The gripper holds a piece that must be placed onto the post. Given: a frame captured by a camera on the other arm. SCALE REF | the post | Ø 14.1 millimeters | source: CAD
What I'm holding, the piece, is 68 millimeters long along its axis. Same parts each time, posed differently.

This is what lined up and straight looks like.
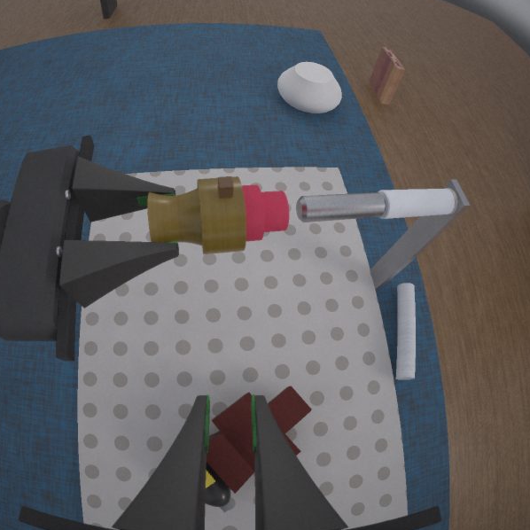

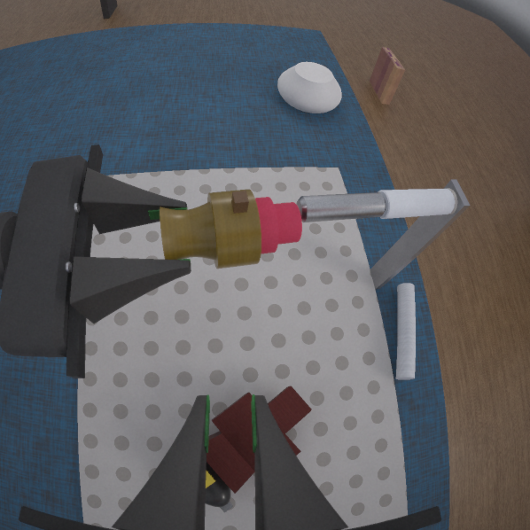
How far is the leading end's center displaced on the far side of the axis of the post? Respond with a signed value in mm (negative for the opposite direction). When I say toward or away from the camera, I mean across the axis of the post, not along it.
-1.6
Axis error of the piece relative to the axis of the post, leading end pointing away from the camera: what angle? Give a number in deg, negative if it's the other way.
+1
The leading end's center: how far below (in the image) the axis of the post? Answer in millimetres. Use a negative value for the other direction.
+6.3
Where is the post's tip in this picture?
(299, 209)
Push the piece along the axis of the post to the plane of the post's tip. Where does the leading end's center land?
(300, 221)
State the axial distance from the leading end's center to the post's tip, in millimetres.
3.1 mm
